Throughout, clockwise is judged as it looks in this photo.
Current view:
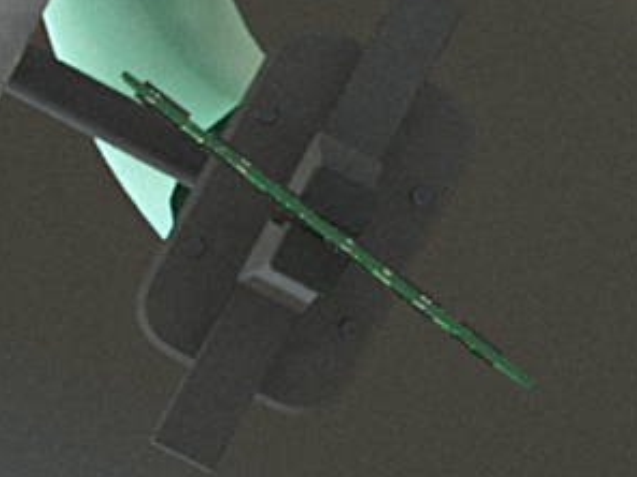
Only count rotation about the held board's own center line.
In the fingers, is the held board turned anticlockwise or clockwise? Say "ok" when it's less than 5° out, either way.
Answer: clockwise
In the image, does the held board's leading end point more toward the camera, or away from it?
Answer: toward
